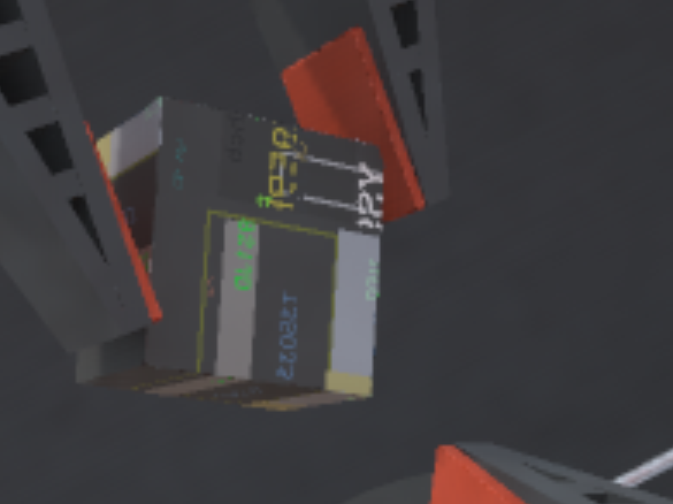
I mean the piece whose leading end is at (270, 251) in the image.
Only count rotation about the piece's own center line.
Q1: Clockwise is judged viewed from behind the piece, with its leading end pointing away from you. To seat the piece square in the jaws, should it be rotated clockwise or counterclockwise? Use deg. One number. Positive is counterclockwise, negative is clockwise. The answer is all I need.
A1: -28
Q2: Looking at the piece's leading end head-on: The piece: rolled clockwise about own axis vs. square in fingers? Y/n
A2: yes
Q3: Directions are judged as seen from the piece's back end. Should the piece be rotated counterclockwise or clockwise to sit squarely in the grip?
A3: clockwise
